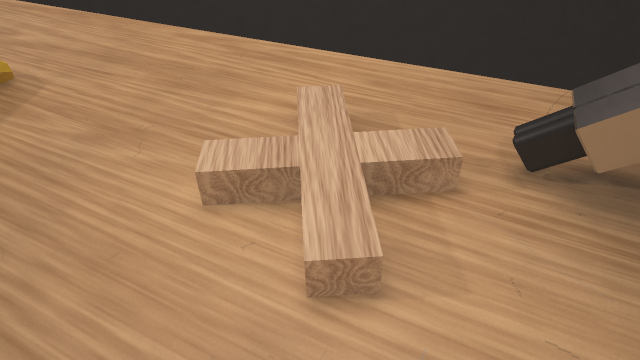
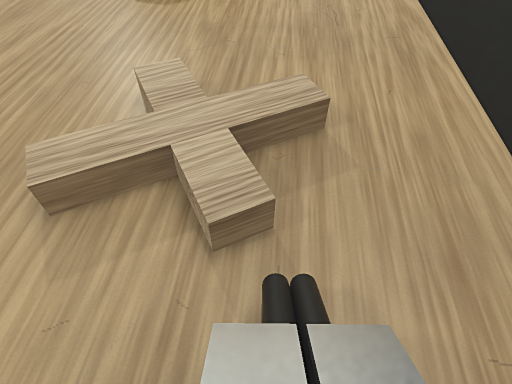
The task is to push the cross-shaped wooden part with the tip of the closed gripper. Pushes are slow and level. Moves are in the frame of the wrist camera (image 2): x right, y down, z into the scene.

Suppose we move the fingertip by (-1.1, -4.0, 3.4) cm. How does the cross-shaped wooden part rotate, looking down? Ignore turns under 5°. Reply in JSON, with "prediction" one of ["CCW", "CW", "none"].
{"prediction": "CCW"}

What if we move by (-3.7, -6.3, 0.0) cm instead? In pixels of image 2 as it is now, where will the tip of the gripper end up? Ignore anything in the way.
(165, 93)

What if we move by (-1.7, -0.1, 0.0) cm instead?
(233, 298)
